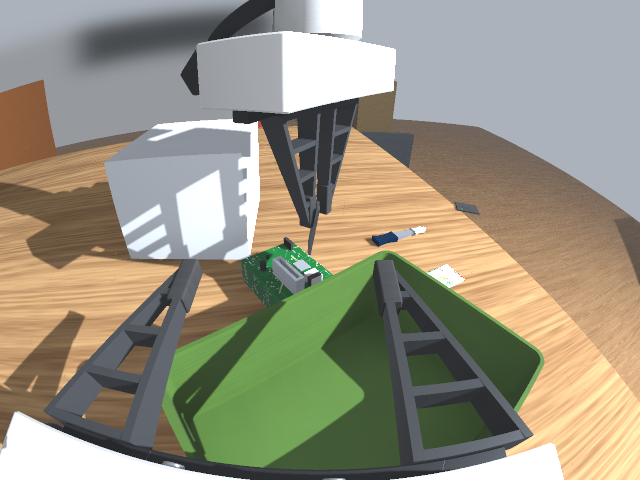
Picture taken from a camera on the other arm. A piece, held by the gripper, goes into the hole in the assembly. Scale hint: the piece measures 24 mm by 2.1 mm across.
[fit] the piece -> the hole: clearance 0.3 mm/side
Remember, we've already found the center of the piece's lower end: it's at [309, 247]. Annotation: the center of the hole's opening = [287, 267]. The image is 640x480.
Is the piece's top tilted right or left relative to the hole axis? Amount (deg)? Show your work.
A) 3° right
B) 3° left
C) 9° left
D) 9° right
Leading end at [309, 247]
30 mm back along its center line: [317, 206]
If it were straight, that would be at [310, 210]
The difference has a component of 7.1 px right
At about 1.52 px/mm, that's 7.1 / 1.52 = 4.7 mm
Its top leans asin(4.7 / 30) = 9° that way, so its leading end points left
Answer: D

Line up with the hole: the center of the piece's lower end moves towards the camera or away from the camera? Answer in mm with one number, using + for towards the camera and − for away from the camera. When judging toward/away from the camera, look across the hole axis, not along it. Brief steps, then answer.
Leading end at [309, 247], hole at [287, 267]
Gap along the axis ≈ 9.2 mm
Pushed straight in, it lands at [308, 258]
Its miss has a component of 10.0 px away from the camera
Scale that way ≈ 0.89 px/mm
Offset = 10.0 / 0.89 = 11.2 mm
Answer: 11.2

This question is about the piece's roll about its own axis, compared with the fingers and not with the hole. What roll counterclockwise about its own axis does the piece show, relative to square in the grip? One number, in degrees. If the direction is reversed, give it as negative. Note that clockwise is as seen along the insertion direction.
30

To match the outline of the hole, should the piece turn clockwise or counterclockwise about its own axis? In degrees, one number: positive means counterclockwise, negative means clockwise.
39

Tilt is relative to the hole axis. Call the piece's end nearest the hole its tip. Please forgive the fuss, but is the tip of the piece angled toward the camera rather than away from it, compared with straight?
Yes

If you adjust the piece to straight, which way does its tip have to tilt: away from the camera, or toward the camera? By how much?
Away from the camera, 13 degrees

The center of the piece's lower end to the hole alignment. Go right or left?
left

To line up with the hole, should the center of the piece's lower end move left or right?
left
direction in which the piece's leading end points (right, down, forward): [-0.19, 0.92, 0.35]
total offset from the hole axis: 18.3 mm
